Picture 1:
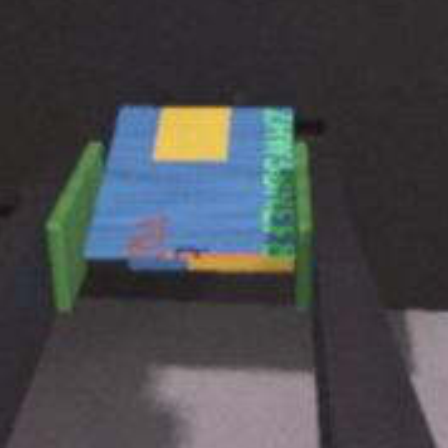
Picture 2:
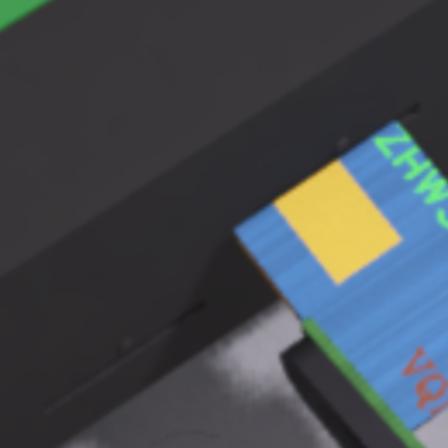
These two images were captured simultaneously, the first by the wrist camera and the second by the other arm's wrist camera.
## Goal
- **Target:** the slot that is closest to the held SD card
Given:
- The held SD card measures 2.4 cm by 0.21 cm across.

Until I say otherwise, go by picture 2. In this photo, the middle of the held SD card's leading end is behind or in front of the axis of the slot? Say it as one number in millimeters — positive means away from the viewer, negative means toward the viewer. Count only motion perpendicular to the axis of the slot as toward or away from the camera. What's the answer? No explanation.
-3.9
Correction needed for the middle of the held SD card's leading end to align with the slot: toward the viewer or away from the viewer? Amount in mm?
3.9 mm away
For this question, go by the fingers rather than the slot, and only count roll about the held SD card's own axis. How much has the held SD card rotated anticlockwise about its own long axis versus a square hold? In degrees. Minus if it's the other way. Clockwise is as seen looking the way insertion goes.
-0.5
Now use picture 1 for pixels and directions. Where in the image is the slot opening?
(238, 126)
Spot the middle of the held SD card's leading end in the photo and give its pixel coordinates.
(206, 113)
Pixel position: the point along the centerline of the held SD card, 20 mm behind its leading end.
(197, 199)
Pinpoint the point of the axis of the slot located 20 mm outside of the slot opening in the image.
(233, 210)
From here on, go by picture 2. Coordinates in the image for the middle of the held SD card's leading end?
(314, 177)
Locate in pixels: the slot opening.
(337, 161)
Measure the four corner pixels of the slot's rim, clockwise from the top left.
(256, 209), (418, 103), (415, 114), (255, 219)
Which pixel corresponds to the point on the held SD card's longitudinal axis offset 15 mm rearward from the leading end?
(390, 272)
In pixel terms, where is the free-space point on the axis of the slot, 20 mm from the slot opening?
(438, 284)
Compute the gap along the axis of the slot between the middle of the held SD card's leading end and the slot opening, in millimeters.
1.1
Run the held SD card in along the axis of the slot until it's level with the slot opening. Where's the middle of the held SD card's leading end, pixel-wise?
(309, 171)
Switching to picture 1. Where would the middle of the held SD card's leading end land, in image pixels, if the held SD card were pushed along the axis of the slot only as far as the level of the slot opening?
(207, 109)
